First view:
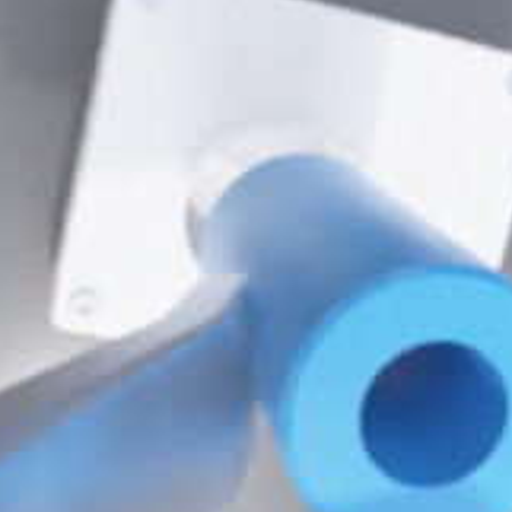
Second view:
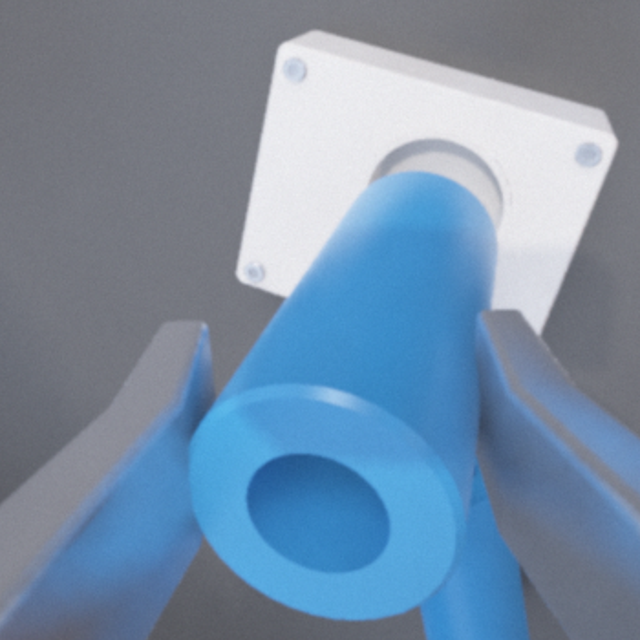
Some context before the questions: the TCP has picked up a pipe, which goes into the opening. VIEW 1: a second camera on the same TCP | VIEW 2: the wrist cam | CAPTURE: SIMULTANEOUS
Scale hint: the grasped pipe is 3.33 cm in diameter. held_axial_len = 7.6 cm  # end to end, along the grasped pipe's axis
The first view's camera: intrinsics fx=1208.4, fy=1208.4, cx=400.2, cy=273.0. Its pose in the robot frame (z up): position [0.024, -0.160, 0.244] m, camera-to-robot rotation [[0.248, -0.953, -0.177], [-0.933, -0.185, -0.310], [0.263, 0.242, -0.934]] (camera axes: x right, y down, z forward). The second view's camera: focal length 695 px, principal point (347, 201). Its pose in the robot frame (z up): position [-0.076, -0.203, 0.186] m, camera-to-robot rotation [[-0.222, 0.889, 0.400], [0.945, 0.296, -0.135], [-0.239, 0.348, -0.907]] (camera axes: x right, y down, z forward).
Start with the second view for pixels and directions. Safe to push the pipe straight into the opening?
Yes. It's lined up and straight, so guide it straight in.
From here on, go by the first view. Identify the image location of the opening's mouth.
(275, 220)
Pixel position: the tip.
(300, 251)
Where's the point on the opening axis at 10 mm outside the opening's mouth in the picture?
(285, 232)
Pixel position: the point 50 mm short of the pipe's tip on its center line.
(374, 342)
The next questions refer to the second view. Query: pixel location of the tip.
(418, 245)
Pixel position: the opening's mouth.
(433, 204)
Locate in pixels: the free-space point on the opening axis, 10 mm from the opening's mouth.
(427, 220)
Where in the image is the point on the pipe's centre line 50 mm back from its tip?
(367, 381)
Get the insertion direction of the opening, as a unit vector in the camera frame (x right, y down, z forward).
[0.24, -0.35, 0.91]
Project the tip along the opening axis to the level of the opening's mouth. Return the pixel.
(433, 204)
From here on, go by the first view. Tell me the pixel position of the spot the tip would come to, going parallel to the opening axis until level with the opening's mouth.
(275, 221)
